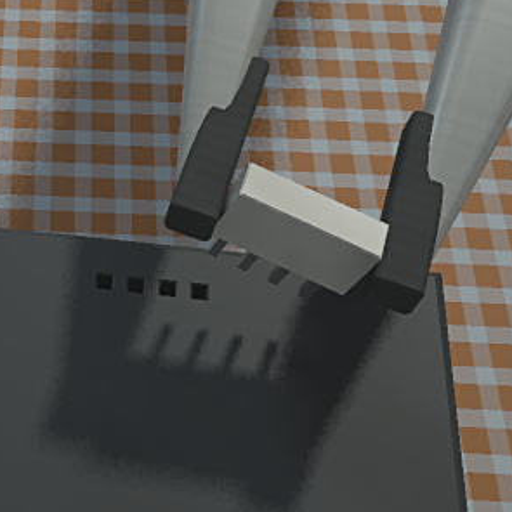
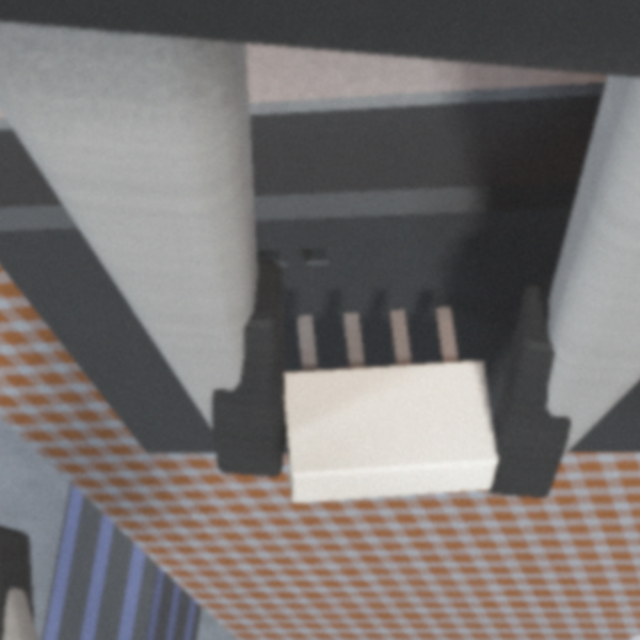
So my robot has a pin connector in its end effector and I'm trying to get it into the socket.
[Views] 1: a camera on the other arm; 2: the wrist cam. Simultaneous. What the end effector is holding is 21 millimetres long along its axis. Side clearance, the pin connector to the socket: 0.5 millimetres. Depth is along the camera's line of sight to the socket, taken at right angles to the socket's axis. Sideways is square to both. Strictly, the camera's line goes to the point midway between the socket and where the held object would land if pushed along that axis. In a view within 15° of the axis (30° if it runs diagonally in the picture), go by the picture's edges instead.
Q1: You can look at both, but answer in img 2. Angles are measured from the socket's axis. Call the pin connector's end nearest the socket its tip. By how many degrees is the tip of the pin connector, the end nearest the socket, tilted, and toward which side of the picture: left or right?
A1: 11° to the left

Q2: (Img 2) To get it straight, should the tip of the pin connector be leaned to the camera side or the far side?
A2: Lean it 4° to the camera side.

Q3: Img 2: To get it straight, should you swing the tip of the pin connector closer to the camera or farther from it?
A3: closer

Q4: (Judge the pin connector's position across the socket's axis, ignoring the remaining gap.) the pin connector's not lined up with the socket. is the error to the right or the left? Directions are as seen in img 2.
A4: to the right

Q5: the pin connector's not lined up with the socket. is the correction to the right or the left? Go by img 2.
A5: to the left

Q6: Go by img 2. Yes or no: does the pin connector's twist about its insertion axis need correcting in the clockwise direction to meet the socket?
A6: No

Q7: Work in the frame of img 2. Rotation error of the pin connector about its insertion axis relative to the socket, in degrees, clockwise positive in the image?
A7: +15

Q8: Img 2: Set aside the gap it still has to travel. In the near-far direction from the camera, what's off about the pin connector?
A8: It's too near the camera.
